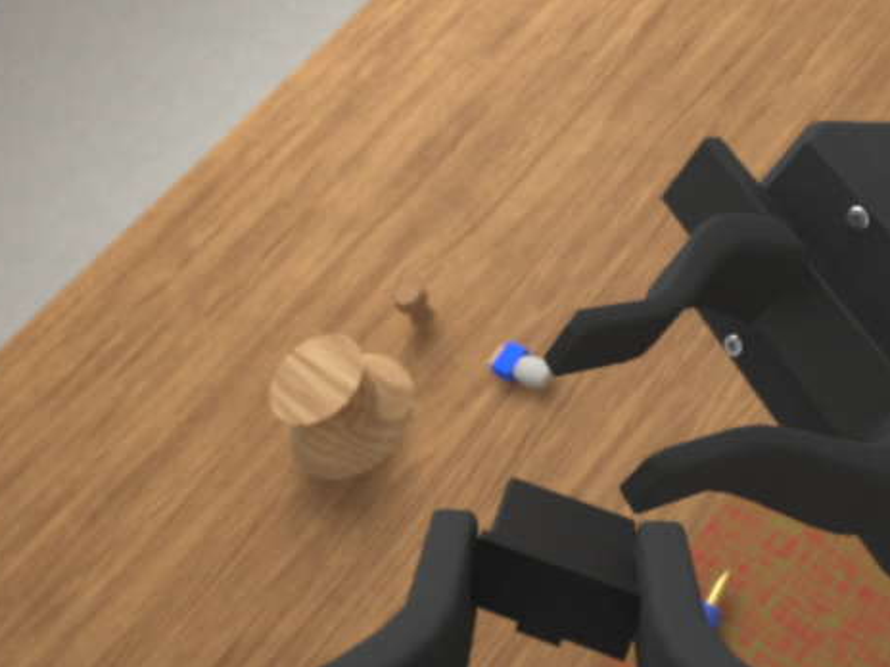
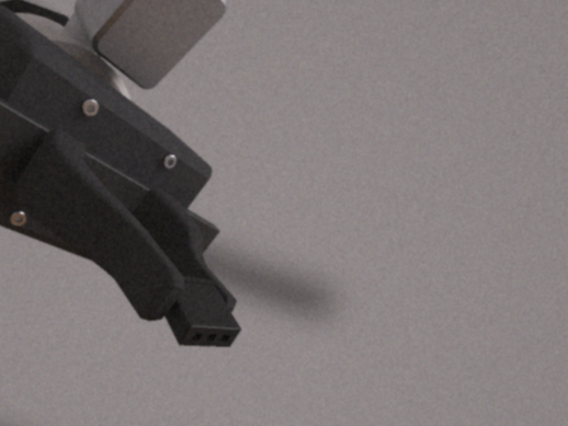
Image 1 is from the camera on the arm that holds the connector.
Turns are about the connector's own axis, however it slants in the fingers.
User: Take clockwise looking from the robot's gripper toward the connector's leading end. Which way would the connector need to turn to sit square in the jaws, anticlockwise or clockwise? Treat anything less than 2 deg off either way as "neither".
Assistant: anticlockwise
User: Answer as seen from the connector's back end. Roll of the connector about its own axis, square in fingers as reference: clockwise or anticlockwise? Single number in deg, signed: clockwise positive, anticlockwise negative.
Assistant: 16
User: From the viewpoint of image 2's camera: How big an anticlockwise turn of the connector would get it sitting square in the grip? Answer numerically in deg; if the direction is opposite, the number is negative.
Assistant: -16
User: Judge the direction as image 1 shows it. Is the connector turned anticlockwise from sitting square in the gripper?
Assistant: no
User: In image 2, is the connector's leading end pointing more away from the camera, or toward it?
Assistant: toward
